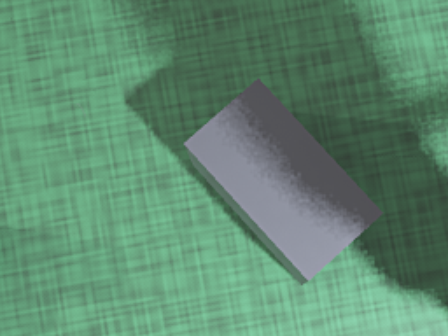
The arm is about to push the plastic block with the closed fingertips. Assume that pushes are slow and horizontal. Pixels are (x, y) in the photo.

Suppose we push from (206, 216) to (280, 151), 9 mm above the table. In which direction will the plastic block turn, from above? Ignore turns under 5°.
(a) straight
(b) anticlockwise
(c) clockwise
c
